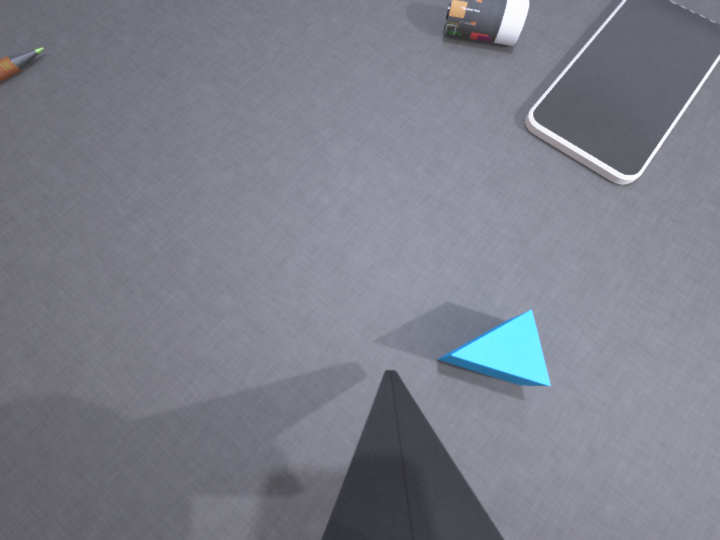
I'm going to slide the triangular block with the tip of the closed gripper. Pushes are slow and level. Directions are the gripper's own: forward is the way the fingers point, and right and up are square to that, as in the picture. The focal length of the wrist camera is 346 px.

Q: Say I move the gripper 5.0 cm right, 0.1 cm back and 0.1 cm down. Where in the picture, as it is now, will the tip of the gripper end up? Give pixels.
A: (493, 378)

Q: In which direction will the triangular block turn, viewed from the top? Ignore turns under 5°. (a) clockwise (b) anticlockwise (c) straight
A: c
